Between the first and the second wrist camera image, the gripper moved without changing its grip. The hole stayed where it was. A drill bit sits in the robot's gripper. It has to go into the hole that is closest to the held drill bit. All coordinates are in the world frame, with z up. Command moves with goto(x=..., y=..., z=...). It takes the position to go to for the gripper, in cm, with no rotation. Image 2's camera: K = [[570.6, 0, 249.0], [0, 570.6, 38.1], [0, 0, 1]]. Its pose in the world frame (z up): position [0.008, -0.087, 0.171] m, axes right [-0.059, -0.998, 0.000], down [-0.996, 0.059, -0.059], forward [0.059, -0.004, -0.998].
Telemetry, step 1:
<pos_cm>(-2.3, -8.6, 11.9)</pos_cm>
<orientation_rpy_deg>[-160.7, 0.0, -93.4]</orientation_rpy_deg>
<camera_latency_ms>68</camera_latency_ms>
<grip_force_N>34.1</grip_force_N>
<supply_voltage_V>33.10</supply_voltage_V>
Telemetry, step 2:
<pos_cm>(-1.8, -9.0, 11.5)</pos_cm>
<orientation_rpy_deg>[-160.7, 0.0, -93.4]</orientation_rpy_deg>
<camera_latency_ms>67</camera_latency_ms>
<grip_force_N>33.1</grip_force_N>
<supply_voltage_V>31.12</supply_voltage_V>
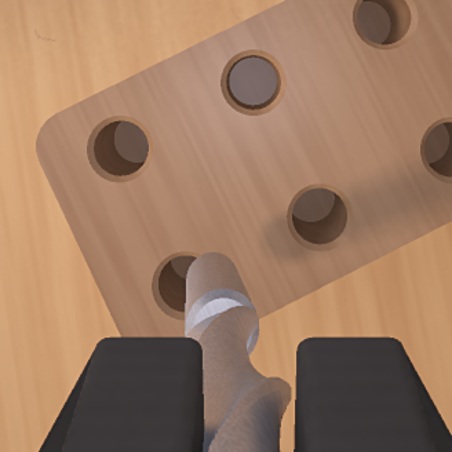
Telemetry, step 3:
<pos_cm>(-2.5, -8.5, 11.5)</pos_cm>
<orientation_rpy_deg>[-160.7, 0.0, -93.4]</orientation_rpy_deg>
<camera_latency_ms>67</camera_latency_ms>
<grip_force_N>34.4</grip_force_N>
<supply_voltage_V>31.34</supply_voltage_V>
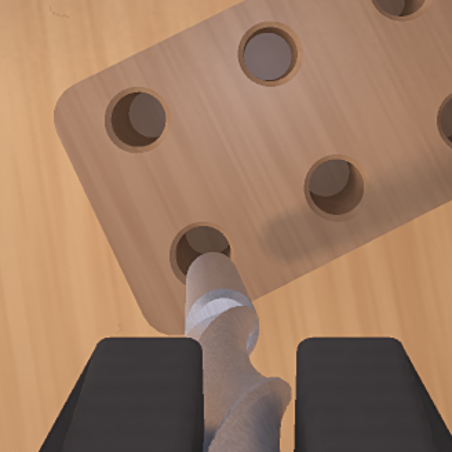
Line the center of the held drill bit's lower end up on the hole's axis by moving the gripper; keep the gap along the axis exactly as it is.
goto(x=-2.4, y=-8.2, z=11.5)
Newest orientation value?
[-160.7, 0.0, -93.4]
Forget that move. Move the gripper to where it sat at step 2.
goto(x=-1.8, y=-9.0, z=11.5)
